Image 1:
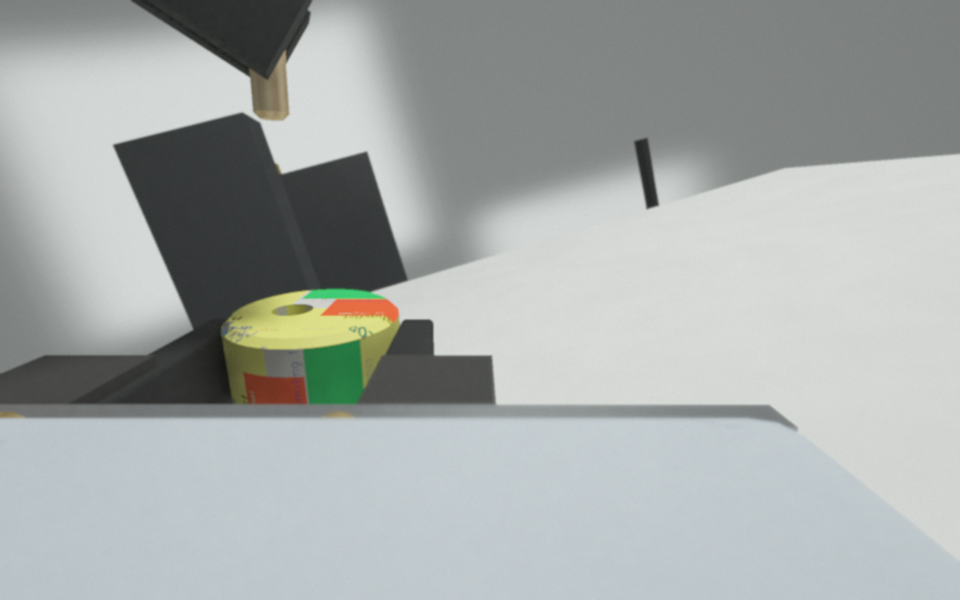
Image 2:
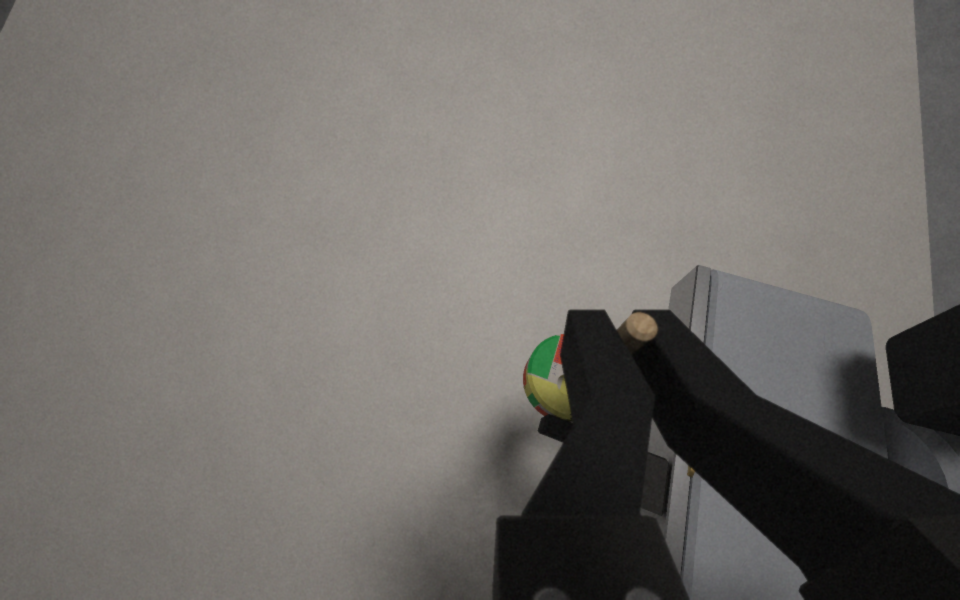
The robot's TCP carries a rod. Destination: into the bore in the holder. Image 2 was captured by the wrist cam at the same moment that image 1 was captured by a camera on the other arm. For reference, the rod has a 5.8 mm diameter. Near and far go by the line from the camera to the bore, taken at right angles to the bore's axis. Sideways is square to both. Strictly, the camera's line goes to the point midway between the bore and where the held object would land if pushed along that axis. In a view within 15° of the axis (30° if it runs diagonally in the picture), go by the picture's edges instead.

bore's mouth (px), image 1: (292, 309)
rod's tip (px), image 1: (272, 119)
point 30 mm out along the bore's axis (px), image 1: (273, 145)
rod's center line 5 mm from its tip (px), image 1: (269, 88)
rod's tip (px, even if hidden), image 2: (601, 362)
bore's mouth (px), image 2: (567, 384)
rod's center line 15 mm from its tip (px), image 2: (620, 345)
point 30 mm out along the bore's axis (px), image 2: (593, 366)
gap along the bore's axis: 34.2 mm
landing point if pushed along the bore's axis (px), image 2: (569, 383)
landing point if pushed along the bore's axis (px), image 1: (294, 310)
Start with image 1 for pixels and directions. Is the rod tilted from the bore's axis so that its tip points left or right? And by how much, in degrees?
2.0° left
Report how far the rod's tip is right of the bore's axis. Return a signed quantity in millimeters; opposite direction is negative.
0.2
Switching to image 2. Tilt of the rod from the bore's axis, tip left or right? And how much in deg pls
2.8° right
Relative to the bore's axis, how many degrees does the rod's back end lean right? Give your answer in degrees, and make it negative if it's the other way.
-2.8
